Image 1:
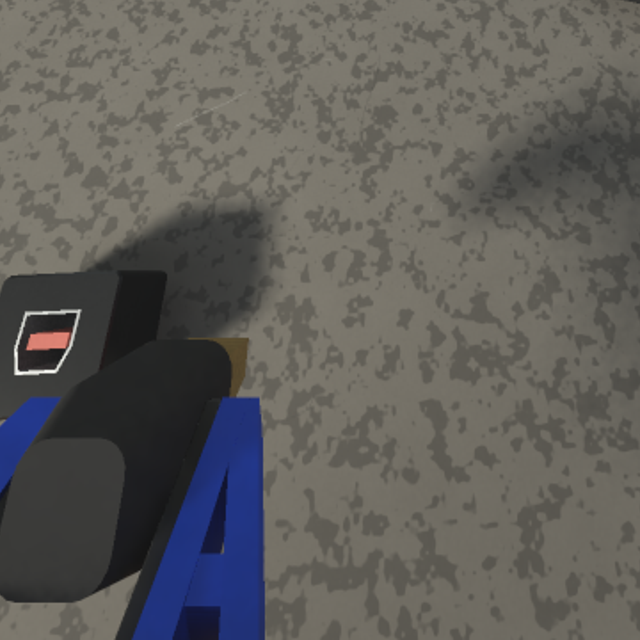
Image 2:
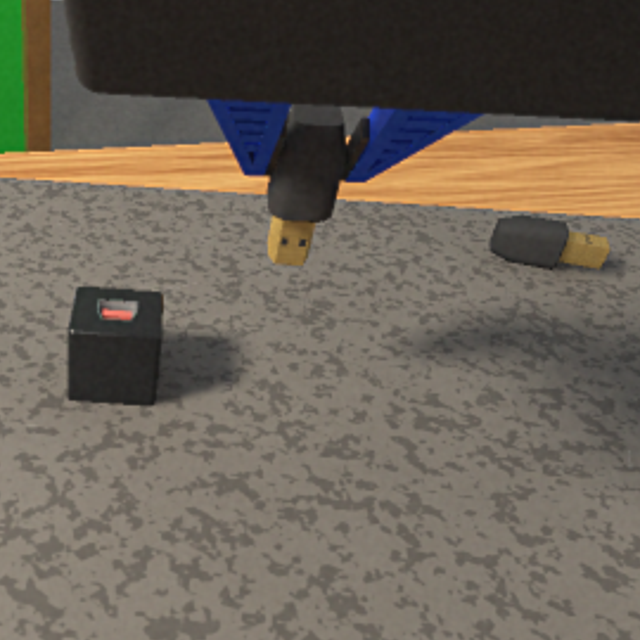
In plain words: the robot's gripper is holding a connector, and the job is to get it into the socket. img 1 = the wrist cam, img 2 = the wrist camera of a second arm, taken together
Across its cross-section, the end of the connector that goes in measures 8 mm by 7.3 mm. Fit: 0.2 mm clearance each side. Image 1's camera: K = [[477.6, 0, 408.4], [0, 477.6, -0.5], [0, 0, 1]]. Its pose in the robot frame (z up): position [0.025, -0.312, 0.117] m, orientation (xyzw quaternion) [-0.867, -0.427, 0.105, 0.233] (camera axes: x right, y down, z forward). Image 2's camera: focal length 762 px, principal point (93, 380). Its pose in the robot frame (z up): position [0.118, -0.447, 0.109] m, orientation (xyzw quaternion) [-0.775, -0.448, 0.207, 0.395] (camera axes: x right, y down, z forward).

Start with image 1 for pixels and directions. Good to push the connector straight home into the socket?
Not yet. Swing the connector's rear end 8 deg toward the top of the picture and 3 deg toward the viewer, pivoting on its tip. Turn it 2 deg anticlockwise, as seen from its rear end. Shift the connector 9.8 mm toward the top of the picture and 32.9 mm away from the viewer. Then push it straight in.
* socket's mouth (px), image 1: (45, 341)
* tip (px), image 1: (216, 369)
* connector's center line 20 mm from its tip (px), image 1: (136, 444)
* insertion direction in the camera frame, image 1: [-0.02, 0.49, 0.87]
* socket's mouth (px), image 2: (117, 310)
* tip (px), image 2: (287, 255)
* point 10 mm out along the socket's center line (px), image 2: (119, 270)
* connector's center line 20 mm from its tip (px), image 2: (306, 167)
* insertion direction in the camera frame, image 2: [-0.03, 0.80, 0.60]
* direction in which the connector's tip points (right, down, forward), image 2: [0.00, 0.71, 0.71]
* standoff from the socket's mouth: 17.7 mm
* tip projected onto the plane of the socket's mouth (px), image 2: (272, 327)
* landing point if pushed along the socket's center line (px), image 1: (251, 350)
